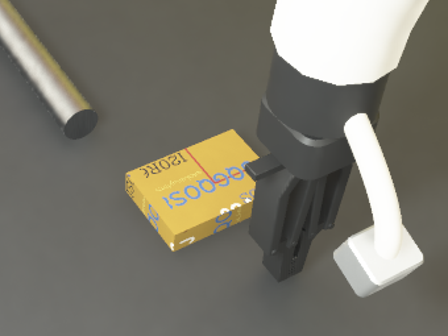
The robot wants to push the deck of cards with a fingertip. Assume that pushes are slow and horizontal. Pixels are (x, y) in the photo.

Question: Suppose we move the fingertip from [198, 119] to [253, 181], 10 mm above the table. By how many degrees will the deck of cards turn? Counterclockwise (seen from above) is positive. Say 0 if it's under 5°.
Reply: -44
